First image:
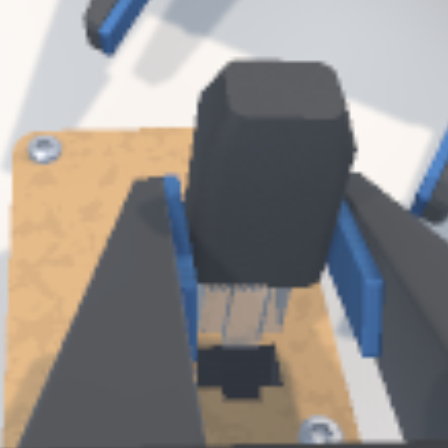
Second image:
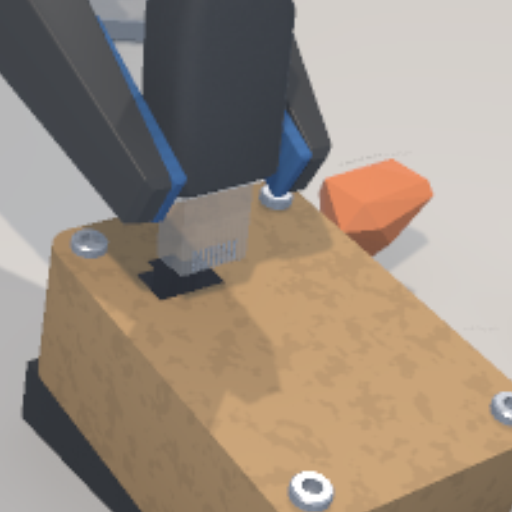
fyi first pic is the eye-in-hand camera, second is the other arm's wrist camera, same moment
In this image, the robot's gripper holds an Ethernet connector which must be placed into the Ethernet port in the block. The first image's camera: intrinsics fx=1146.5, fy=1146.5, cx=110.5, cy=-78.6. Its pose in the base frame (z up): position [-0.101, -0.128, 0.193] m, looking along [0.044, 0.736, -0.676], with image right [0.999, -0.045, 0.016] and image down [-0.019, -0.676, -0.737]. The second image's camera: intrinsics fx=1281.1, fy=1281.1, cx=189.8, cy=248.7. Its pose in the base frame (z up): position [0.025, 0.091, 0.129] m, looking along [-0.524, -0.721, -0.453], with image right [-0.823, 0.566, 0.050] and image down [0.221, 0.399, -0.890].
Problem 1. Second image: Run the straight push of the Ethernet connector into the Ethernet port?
Not yet. Tilt the Ethernet connector's rear end 6° right and 3° to the near side, pivoting on its tip. Move the Ethernet connector 2.4 mm left and 2.8 mm to the far side. Then push it straight in.
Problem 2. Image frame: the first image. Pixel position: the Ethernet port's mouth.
[237, 366]
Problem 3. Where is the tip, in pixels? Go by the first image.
[236, 313]
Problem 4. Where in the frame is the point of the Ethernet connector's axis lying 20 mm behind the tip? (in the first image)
[254, 225]
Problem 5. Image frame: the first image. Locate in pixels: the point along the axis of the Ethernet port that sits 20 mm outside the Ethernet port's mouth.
[247, 269]
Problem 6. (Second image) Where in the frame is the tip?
[201, 257]
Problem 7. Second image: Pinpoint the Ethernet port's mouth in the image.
[180, 278]
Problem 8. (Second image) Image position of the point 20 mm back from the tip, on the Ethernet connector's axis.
[210, 138]
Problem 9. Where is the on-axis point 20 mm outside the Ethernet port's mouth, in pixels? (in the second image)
[201, 170]
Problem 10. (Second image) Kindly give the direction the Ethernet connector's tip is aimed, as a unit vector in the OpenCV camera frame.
[-0.06, 0.84, 0.53]
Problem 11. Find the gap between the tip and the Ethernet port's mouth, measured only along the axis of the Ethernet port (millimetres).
6.7
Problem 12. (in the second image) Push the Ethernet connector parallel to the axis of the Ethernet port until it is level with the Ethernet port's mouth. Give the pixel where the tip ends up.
[194, 292]
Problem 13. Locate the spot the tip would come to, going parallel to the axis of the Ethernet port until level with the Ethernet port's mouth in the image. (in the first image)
[233, 344]
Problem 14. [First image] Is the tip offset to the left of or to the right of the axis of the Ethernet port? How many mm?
0.8 mm left
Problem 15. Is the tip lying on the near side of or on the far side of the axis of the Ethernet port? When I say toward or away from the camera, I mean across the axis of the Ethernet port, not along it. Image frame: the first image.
Far side
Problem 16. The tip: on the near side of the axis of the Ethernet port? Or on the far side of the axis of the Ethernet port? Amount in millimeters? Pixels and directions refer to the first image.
3.6 mm to the far side
